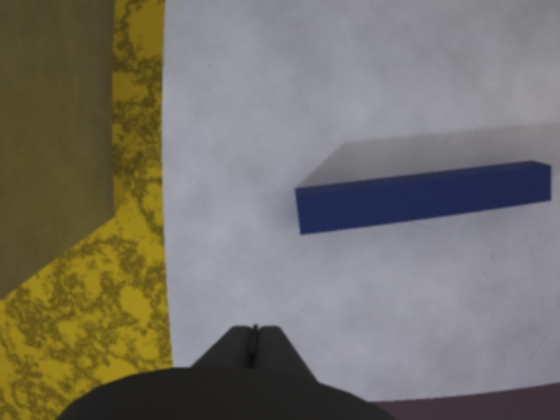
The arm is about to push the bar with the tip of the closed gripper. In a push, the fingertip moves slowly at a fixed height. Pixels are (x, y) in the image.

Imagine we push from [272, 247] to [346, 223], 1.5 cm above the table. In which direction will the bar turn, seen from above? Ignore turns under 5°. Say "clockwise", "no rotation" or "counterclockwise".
no rotation

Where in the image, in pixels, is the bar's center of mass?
[429, 194]
